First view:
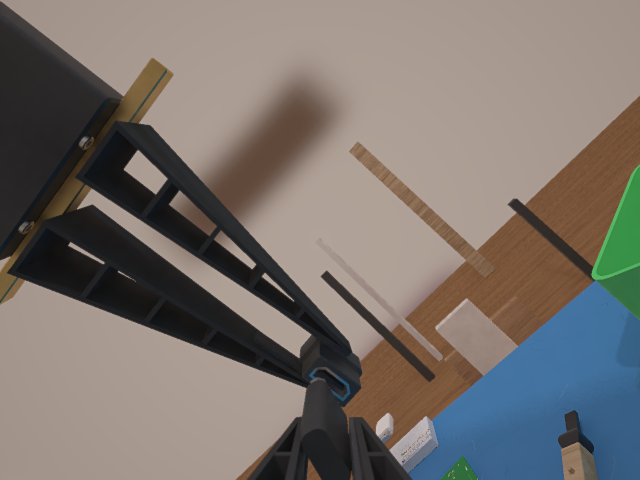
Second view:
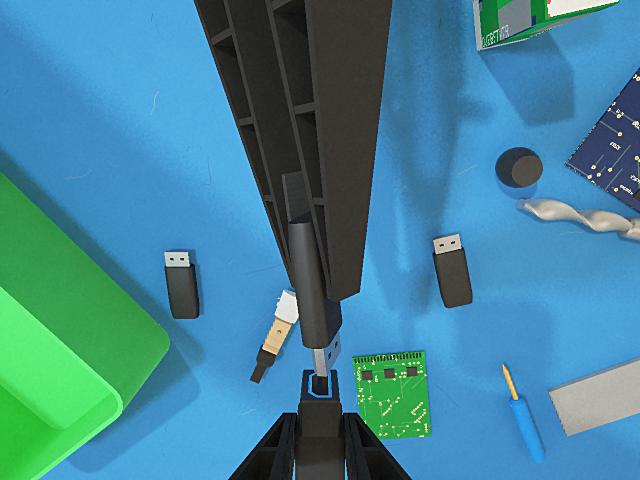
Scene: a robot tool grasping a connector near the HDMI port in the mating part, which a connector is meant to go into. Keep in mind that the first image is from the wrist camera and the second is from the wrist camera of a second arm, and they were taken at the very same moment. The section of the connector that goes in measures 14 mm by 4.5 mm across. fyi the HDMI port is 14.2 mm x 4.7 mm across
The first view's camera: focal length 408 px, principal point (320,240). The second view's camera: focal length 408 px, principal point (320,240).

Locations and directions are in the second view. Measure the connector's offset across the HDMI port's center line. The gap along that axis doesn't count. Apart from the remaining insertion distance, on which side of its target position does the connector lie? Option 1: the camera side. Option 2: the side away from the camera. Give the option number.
1
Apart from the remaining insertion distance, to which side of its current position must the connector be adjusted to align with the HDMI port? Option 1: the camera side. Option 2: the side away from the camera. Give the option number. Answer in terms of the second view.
2
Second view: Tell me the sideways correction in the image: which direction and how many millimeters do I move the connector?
Left, 2.1 mm
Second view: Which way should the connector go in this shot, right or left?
It should go left.
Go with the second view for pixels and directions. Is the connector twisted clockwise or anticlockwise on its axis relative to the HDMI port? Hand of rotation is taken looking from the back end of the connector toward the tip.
Clockwise
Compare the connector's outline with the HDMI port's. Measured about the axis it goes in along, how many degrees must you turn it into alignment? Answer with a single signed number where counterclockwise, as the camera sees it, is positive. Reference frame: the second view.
+20 degrees
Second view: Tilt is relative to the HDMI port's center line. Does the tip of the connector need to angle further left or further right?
Further left
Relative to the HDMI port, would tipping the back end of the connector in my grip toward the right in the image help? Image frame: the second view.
Yes
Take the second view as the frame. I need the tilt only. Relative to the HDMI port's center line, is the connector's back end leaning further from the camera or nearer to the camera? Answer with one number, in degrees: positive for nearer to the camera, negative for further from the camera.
7
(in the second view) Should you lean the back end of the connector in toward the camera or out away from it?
away
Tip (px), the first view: (326,394)
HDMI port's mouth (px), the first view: (331,382)
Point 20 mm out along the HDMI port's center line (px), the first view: (333,414)
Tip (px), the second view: (327,362)
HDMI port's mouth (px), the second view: (319,383)
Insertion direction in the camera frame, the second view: [0.00, 0.99, 0.12]
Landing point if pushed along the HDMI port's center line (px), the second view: (327,385)
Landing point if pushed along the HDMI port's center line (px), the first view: (326,384)
